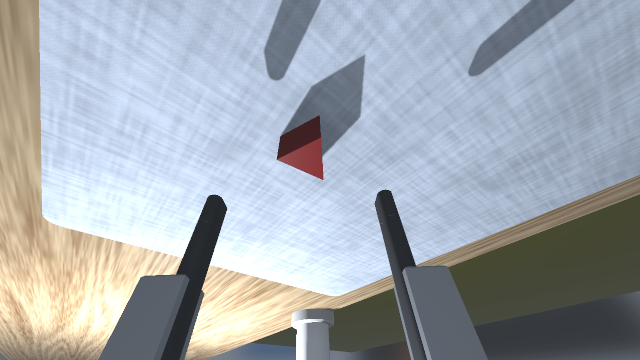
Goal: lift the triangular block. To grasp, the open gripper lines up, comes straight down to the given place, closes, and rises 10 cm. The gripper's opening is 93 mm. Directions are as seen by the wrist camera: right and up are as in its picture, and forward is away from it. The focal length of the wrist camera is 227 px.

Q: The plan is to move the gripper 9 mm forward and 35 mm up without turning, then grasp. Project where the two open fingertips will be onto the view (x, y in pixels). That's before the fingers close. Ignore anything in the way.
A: (231, 147) and (372, 144)

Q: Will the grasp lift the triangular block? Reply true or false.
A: true

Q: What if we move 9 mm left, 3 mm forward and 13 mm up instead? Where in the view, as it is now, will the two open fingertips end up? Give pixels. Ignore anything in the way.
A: (213, 181) and (360, 177)

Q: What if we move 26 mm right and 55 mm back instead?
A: (233, 217) and (480, 210)
